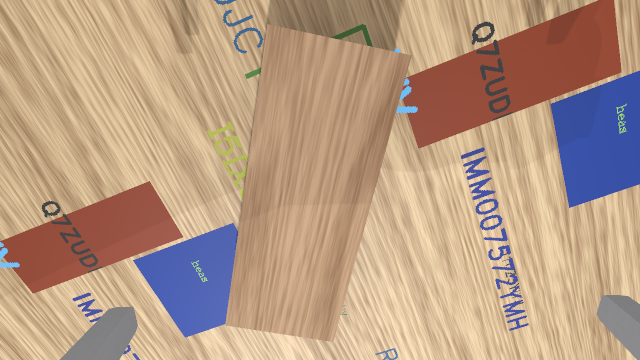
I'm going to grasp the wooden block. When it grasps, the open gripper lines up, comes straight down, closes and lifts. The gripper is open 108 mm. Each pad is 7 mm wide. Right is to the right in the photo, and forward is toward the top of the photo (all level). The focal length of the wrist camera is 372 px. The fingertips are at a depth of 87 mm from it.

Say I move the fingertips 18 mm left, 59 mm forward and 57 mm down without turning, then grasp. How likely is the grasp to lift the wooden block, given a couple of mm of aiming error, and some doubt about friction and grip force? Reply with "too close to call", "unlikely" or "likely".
too close to call
